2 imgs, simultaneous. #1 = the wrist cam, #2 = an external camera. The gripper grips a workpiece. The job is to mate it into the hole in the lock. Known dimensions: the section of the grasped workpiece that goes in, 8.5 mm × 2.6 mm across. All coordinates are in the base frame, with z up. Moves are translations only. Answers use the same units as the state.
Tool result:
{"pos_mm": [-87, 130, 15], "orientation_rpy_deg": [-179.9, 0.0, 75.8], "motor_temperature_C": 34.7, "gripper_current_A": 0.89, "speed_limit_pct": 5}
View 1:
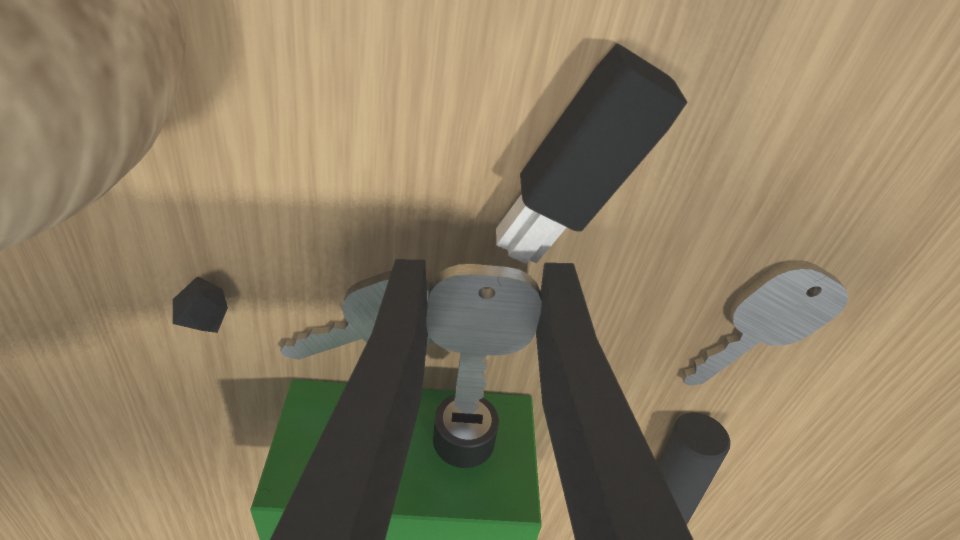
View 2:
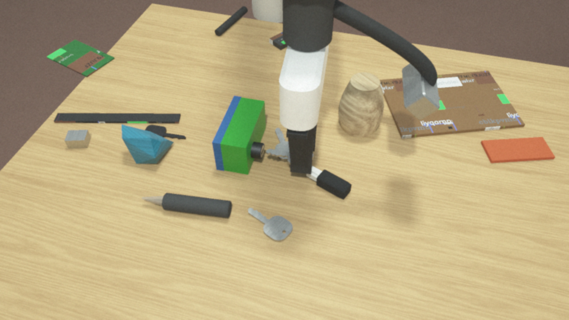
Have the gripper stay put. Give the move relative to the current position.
[0, 0, 0]
